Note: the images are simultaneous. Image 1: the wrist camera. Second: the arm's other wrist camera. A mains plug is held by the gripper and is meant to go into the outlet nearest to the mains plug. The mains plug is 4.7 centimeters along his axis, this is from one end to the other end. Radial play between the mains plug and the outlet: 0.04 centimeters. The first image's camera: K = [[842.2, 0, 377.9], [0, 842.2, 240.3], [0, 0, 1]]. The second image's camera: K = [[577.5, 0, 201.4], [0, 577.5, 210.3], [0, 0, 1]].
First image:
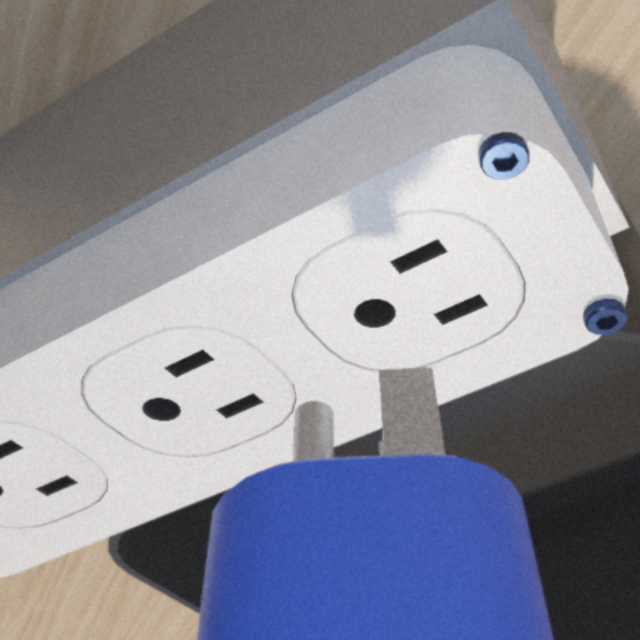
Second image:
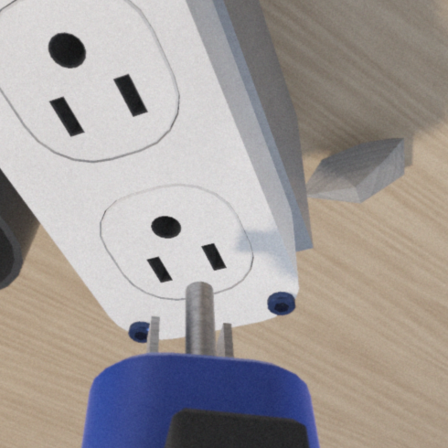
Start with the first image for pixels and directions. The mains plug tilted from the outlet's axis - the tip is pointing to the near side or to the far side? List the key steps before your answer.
If it were straight, the mains plug would be seen about 53° from end-on
It's seen about 48° from end-on
Its back end leans 53 - 48 = 5° to the near side, so its tip points to the far side
So: far side
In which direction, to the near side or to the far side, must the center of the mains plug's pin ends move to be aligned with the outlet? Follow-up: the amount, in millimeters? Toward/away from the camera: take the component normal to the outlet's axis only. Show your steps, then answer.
The first image: tip at [362, 409], outlet at [409, 298]
The second image: tip at [193, 310], outlet at [177, 247]
Let g be the gap along the axis, d the offset away from the first image's camera, and s the offset to the right in the first image
s ≈ -7.1 mm
In the first image it looks 12.9 mm out along the axis: 0.71 g + 0.7 d + 0.03 s = 12.9
In the second image it looks 4.3 mm across the axis (right is positive): -1.0 d = 4.3
Solving: g = 22.7 mm, d = -4.3 mm
So: far side, 4.3 mm
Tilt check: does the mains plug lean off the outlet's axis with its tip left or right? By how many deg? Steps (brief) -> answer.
Tip at [362, 409]
20 mm back along its center line: [369, 556]
If it were straight, that would be at [367, 565]
The difference has a component of 2.8 px right
At about 9.69 px/mm, that's 2.8 / 9.69 = 0.3 mm
Its back end leans asin(0.3 / 20) = 1° that way, so its tip points left
So: left, 1 degree
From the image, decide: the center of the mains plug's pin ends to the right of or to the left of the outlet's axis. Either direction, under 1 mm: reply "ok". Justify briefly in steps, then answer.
Tip at [362, 409], outlet at [409, 298]
Gap along the axis ≈ 22.6 mm
Pushed straight in, it lands at [358, 279]
Its miss has a component of 49.8 px left
Scale that way ≈ 6.97 px/mm
Offset = 49.8 / 6.97 = 7.1 mm
So: left
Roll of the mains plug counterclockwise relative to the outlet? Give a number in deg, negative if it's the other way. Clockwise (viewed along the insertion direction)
-31
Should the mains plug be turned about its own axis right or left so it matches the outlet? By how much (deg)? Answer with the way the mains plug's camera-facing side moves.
left, 31 degrees
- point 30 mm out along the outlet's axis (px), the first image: [426, 478]
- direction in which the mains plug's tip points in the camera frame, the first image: [-0.05, -0.59, 0.80]
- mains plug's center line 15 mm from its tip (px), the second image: [194, 388]
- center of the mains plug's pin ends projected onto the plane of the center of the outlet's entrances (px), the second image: [201, 224]
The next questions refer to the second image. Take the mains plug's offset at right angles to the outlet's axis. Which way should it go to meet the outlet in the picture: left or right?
Left
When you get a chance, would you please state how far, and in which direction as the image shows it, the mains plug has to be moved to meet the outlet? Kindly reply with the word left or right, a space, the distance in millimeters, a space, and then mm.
left 4.5 mm
